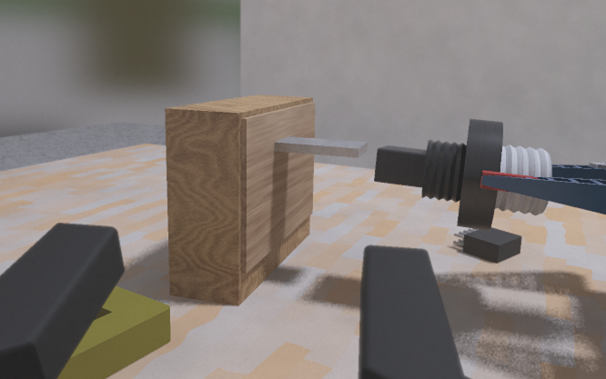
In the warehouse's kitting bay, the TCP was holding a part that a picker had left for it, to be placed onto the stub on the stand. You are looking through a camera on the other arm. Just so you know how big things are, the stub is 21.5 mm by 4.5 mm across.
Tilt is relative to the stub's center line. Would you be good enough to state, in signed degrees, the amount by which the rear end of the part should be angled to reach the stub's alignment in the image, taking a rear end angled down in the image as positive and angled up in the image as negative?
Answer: -2°
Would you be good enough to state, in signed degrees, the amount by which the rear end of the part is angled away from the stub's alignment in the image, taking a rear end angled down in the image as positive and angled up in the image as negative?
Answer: +2°
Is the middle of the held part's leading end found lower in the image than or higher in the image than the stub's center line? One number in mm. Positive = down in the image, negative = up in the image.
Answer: 5.5
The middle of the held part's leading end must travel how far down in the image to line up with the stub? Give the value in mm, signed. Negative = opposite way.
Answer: -5.5
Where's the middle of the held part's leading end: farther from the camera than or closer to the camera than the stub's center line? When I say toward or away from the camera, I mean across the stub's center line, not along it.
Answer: closer
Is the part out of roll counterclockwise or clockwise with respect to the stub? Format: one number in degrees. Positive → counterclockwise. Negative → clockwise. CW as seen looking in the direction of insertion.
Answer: -6
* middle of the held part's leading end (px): [381, 162]
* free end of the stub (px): [363, 149]
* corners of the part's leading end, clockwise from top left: [377, 148], [387, 145], [384, 175], [373, 181]
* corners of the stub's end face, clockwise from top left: [358, 148], [367, 142], [367, 150], [358, 157]
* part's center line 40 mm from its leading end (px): [466, 172]
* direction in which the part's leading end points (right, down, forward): [-0.97, -0.12, 0.22]
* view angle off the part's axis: 81 degrees
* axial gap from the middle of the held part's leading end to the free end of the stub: 10.9 mm
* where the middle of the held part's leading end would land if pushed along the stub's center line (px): [358, 160]
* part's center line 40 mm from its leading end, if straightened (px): [466, 169]
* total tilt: 2 degrees
